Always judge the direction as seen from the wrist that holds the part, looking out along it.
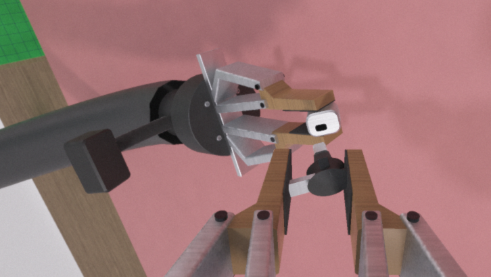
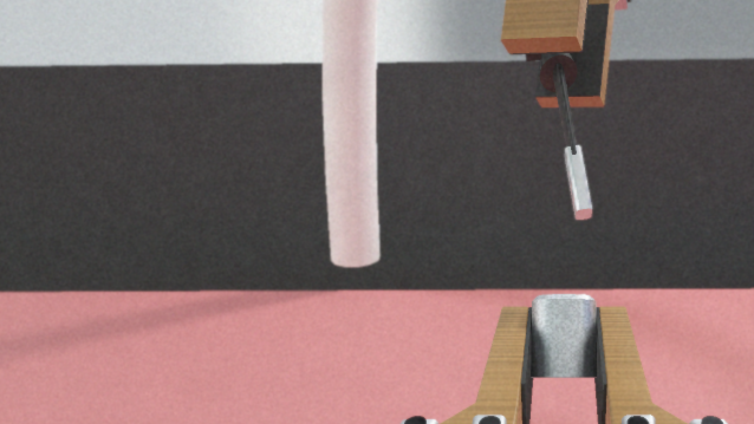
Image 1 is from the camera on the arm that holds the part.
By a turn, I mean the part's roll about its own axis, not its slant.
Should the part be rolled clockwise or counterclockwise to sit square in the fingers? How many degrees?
15° clockwise

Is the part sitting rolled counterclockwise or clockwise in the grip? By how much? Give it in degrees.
15° counterclockwise

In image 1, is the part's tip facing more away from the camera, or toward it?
away
